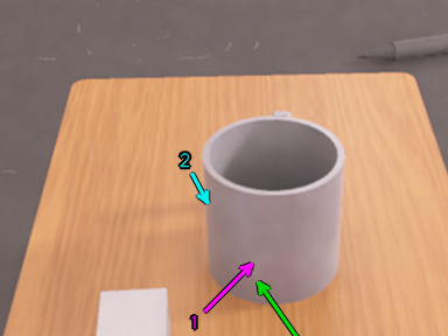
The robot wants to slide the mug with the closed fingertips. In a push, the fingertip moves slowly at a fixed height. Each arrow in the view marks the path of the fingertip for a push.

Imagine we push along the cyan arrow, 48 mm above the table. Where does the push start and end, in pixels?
From (192, 174) to (207, 201)

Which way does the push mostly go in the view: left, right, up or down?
down

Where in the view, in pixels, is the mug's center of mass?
(274, 211)

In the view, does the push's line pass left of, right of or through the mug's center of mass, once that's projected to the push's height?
Left of it

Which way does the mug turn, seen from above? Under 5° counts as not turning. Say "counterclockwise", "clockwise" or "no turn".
counterclockwise
